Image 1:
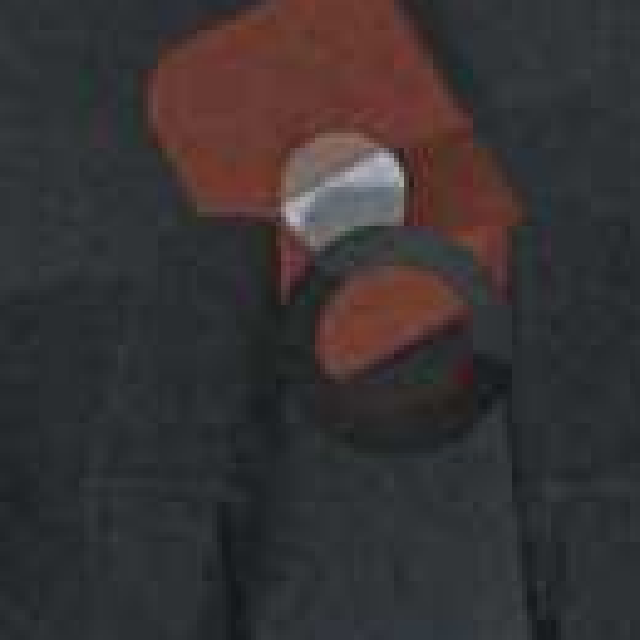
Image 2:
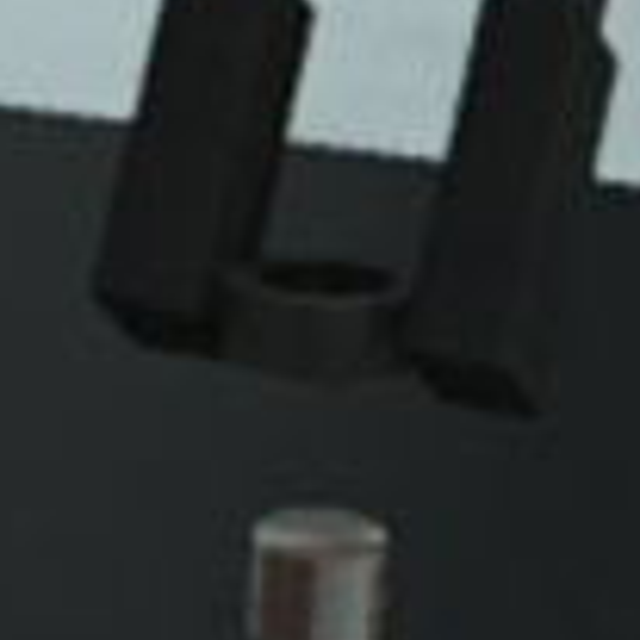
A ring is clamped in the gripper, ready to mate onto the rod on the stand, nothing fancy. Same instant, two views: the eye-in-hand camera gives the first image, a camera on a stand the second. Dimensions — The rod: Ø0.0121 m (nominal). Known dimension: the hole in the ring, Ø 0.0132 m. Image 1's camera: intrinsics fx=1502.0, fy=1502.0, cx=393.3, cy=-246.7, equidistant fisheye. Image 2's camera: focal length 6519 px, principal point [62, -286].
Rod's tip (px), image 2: [320, 534]

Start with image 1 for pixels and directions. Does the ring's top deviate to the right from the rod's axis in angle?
Yes
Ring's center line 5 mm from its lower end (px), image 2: [325, 301]

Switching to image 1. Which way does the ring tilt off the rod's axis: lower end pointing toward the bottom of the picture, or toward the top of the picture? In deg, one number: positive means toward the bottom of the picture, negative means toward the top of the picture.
-6.0

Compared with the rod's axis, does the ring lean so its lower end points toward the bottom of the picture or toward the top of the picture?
Up

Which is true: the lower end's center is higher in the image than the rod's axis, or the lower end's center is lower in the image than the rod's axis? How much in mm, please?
13.7 mm lower

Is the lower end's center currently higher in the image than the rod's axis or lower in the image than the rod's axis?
Lower
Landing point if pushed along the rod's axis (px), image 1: [391, 332]
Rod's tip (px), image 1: [342, 193]
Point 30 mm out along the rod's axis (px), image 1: [329, 160]
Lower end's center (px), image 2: [324, 353]
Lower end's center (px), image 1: [390, 333]

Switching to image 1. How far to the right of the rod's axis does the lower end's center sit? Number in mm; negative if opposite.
4.7

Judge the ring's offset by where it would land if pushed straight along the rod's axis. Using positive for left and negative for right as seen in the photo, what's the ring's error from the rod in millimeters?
-4.7 mm
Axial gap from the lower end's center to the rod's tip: 12.1 mm
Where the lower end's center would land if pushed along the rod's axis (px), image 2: [315, 471]
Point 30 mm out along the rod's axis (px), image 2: [343, 233]

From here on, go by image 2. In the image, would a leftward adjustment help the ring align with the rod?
No

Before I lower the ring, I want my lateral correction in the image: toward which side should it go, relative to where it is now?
The right.
